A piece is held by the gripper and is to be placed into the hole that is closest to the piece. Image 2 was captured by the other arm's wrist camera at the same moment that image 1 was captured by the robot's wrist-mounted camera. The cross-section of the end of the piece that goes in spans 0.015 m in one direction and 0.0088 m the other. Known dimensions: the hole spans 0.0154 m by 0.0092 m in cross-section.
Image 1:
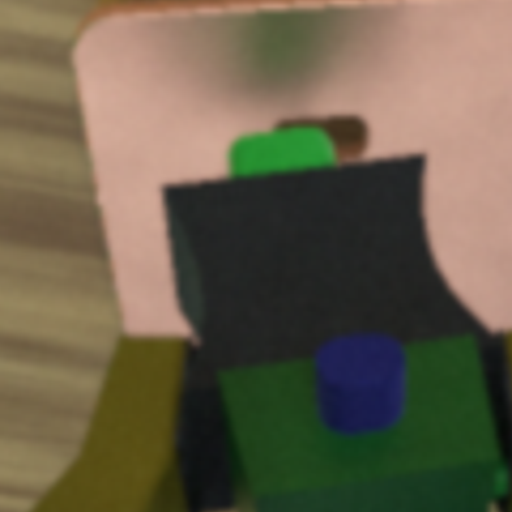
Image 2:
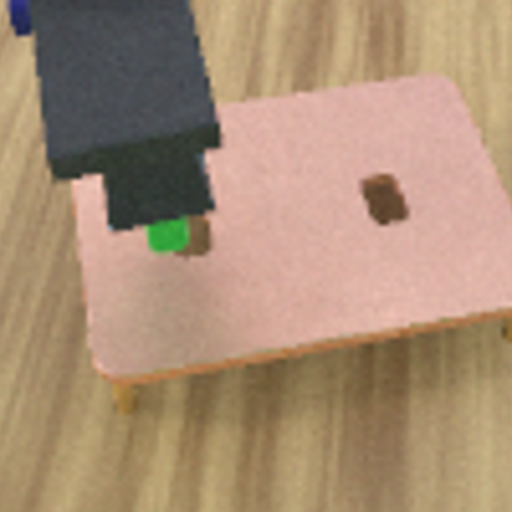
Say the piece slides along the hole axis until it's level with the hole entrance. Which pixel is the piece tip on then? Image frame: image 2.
(170, 256)
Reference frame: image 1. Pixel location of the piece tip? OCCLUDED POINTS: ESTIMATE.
(278, 154)
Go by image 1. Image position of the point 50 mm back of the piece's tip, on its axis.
(341, 407)
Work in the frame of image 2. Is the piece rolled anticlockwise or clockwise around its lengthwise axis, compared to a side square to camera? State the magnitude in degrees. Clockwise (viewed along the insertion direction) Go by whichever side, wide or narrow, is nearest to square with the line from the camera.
Clockwise, 2 deg
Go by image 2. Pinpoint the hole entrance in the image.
(190, 230)
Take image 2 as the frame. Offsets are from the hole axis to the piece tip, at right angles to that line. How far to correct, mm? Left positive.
-5.0 mm
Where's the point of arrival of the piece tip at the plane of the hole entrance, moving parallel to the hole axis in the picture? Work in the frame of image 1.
(275, 115)
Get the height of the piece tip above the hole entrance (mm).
9.3 mm
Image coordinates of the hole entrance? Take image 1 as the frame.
(319, 140)
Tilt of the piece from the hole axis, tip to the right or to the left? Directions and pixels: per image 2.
Right
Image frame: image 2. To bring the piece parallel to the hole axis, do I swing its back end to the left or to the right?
Right
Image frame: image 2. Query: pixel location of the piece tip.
(167, 229)
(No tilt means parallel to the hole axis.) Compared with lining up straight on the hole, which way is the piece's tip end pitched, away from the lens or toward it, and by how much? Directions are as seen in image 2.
Toward the lens, 5°
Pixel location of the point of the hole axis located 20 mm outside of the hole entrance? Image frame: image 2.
(184, 169)
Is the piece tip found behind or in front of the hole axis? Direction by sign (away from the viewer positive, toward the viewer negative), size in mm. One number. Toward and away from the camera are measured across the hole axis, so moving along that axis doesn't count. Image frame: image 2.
-7.0
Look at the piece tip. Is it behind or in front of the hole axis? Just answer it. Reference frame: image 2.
In front
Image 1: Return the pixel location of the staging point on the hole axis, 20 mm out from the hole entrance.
(330, 228)
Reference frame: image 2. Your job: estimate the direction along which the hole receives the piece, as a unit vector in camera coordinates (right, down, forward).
[0.00, 0.72, 0.70]
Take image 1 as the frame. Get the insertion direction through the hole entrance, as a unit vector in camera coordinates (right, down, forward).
[-0.10, -0.62, 0.78]
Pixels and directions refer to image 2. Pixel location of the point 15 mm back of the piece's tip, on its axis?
(155, 178)
